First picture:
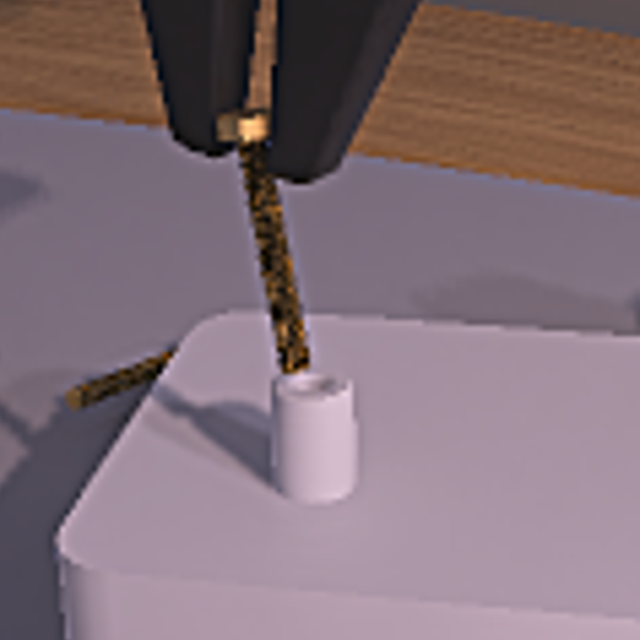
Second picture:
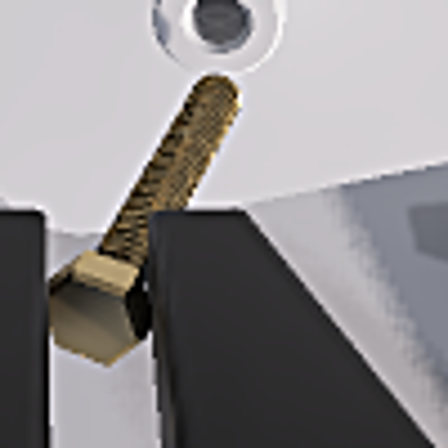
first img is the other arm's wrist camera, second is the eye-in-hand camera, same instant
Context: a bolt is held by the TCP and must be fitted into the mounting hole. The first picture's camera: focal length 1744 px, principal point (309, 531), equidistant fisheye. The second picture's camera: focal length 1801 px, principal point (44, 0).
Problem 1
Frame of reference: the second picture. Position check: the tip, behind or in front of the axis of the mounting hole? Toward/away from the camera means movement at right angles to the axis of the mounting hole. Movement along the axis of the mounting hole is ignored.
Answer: behind

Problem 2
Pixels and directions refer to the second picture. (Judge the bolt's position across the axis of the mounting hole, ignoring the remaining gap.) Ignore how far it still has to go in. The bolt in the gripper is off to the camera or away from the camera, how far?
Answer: Away from the camera, 4.3 mm.

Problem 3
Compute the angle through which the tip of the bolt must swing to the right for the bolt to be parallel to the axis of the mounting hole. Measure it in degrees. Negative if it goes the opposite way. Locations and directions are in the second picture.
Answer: -12
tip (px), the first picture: (296, 368)
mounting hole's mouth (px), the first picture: (311, 382)
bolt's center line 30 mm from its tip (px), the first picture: (248, 120)
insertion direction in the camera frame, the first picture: [0.01, 0.87, 0.49]
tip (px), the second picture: (218, 95)
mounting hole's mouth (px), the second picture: (217, 22)
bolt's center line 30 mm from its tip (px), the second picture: (93, 313)
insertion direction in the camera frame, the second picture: [0.14, -0.46, 0.88]
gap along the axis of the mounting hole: 3.6 mm
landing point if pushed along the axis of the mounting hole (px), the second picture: (220, 72)
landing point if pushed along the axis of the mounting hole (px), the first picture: (296, 396)
